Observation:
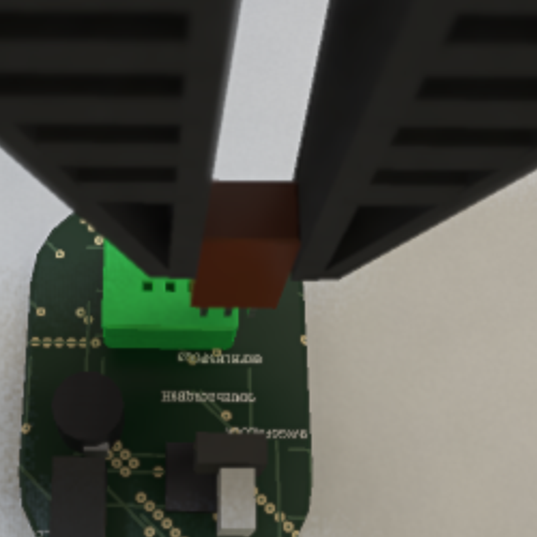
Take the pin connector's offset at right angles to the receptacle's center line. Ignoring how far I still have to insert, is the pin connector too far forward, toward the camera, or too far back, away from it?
It's too far forward.
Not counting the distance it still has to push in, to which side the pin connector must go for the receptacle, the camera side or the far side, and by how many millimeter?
To the far side, 3.0 mm.
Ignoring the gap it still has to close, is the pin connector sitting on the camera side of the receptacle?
Yes
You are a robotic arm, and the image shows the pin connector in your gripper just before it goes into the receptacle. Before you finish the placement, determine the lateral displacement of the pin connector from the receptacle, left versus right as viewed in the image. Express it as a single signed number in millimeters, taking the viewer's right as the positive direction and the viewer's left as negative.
+6.6 mm
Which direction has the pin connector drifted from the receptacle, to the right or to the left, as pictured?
It has drifted to the right.
